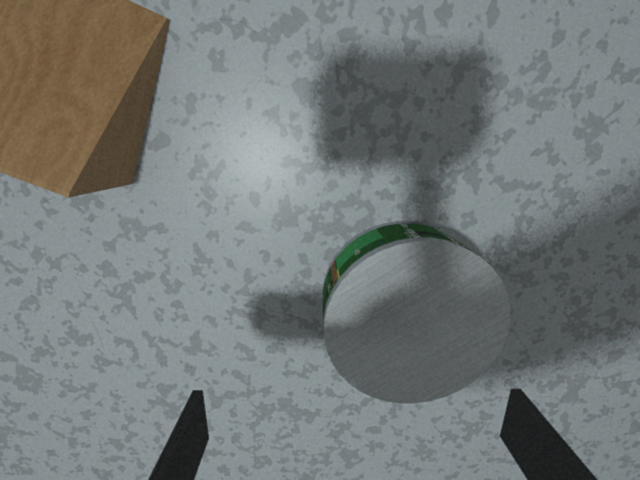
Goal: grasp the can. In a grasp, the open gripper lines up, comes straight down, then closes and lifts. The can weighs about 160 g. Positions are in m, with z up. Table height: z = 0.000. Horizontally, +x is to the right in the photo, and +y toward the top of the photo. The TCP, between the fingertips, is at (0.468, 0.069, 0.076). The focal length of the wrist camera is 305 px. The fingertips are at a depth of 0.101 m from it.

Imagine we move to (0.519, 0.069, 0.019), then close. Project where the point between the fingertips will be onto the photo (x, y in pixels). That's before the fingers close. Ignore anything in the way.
(440, 318)

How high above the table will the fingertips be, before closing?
0.019 m

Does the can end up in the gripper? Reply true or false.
false
